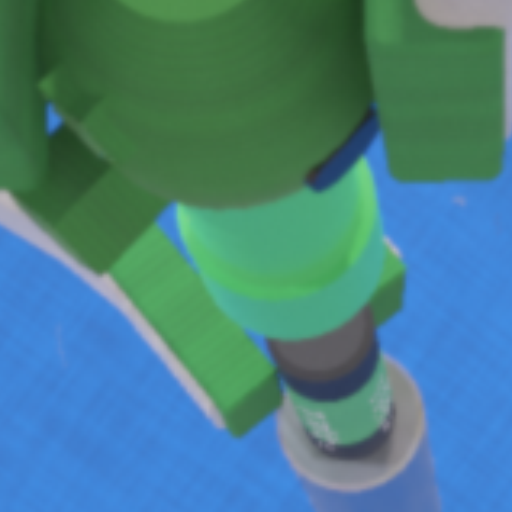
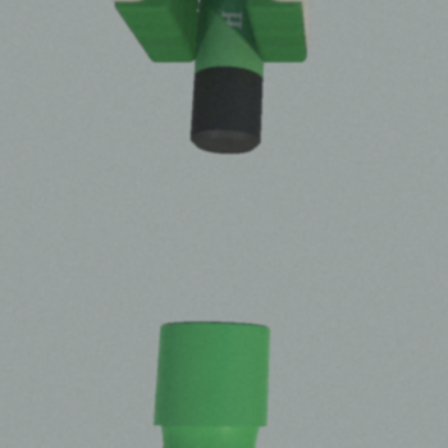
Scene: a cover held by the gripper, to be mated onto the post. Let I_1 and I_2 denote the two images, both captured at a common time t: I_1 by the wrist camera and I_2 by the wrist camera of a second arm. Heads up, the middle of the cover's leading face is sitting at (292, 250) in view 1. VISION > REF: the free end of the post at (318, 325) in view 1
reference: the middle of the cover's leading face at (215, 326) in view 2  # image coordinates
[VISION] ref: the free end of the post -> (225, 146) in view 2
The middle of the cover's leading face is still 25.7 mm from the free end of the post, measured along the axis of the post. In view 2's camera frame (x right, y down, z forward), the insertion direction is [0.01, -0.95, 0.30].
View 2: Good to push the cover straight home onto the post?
Yes. It's lined up and straight, so push it straight on.
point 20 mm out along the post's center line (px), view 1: (298, 268)
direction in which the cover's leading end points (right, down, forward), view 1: [0.01, 0.22, 0.98]
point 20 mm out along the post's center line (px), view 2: (218, 284)
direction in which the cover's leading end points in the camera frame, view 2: [0.01, -0.95, 0.30]
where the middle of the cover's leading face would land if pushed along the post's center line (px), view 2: (225, 146)
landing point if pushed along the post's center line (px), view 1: (318, 325)
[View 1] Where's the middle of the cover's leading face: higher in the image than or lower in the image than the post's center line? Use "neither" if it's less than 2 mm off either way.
neither
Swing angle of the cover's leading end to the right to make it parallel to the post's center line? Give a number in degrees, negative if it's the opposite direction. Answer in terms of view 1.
0
